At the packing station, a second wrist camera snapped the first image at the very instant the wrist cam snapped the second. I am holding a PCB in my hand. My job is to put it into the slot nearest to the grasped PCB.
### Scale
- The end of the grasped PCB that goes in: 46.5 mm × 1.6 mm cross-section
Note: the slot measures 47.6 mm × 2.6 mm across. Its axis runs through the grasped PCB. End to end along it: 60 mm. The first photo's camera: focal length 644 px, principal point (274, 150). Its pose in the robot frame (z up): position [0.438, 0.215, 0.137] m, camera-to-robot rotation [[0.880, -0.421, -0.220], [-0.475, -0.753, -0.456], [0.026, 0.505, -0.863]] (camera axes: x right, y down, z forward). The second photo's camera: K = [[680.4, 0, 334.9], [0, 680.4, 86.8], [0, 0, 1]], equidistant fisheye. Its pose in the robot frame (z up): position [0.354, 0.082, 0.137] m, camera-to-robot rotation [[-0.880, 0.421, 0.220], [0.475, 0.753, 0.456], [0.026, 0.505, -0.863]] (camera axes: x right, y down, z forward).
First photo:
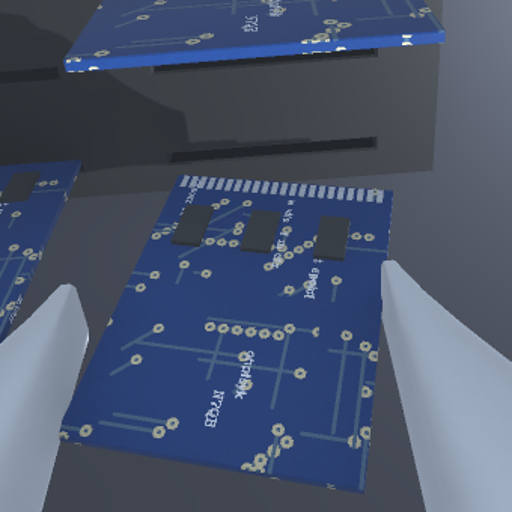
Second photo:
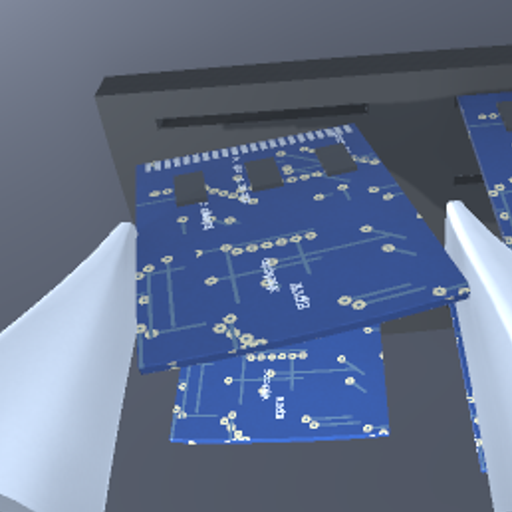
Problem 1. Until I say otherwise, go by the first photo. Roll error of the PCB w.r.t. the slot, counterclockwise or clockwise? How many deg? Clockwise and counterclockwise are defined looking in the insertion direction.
0 degrees
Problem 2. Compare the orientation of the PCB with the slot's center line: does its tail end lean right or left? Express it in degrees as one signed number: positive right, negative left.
-14
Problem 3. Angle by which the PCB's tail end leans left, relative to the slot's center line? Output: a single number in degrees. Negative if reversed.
14
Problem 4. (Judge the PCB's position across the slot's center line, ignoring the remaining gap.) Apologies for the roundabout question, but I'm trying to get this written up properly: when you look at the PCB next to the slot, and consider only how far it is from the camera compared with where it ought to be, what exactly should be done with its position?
Move it closer to the camera
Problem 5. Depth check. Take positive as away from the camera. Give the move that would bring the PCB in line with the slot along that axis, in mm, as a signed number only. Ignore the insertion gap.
-1
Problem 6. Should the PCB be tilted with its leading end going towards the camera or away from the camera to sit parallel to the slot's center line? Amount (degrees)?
9 degrees away
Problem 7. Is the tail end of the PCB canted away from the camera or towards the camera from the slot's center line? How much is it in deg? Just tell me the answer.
9 degrees away
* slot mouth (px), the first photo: (271, 150)
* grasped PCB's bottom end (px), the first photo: (282, 184)
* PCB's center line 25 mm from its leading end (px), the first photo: (256, 275)
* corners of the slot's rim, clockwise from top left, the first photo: (168, 153), (375, 138), (375, 147), (170, 163)
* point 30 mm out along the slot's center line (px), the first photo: (275, 230)
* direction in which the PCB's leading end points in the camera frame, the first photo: [0.20, -0.63, 0.75]
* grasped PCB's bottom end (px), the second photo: (246, 147)
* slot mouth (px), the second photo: (260, 117)
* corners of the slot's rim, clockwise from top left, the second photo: (157, 120), (366, 104), (367, 114), (159, 129)
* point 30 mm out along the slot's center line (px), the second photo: (250, 204)
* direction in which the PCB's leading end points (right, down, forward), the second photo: [-0.25, -0.34, 0.91]
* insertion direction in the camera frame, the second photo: [-0.03, -0.51, 0.86]
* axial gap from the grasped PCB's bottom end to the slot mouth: 13 mm
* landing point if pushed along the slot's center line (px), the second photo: (251, 114)
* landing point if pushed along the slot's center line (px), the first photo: (280, 154)
